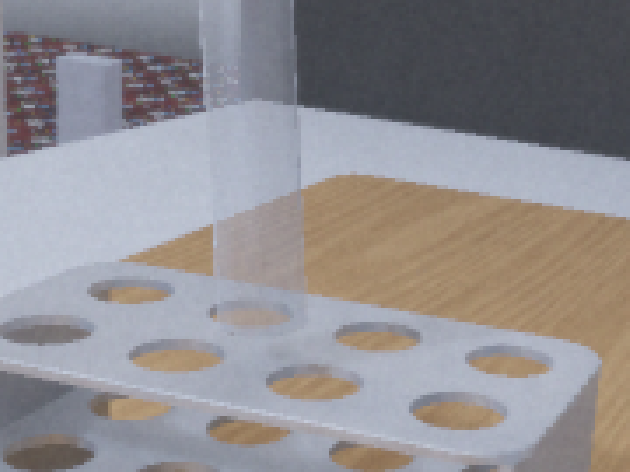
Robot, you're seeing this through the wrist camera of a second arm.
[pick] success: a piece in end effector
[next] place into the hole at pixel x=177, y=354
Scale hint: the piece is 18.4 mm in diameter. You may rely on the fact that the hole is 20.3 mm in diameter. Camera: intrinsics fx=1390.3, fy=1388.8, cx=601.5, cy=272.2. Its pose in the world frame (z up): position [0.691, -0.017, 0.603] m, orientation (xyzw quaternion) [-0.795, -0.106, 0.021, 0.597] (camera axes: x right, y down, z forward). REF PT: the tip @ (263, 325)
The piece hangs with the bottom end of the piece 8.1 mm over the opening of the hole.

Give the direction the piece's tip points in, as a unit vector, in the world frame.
[0.08, 0.00, -1.00]

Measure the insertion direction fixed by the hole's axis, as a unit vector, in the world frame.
[0.00, 0.00, -1.00]

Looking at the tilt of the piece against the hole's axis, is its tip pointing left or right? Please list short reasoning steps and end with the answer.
Tip at (263, 325)
50 mm back along its center line: (251, 93)
If it were straight, that would be at (269, 95)
The difference has a component of 17.8 px left
At about 5.04 px/mm, that's 17.8 / 5.04 = 3.5 mm
Its back end leans asin(3.5 / 50) = 4° that way, so its tip points right
Final answer: Right

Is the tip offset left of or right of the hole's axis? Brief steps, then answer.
Tip at (263, 325), hole at (177, 354)
Gap along the axis ≈ 8.1 mm
Pushed straight in, it lands at (262, 361)
Its miss has a component of 85.0 px right
Scale that way ≈ 4.81 px/mm
Offset = 85.0 / 4.81 = 17.7 mm
Final answer: Right
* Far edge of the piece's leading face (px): (262, 314)
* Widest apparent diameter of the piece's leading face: 79 px
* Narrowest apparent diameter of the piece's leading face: 23 px
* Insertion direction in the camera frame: [-0.09, 0.95, 0.29]
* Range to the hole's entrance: 31.3 cm
